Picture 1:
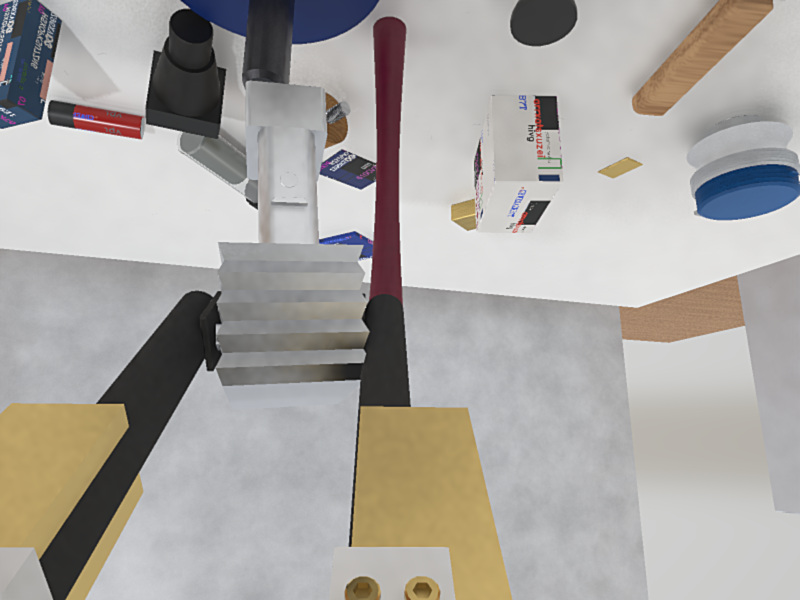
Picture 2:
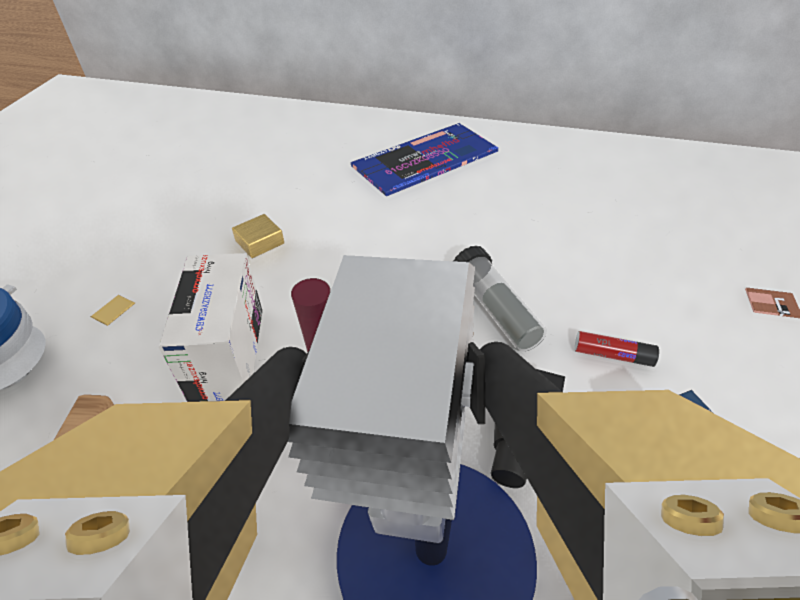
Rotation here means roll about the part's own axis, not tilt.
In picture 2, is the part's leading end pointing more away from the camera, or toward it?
Away
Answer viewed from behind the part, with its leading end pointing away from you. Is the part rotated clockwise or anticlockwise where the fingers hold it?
Clockwise
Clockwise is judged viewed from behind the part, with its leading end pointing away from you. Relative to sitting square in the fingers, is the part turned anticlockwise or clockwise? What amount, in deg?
Clockwise, 12 degrees
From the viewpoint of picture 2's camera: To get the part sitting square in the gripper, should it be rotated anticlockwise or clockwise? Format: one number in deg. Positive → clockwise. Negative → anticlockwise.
-12
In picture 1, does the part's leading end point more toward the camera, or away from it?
Away
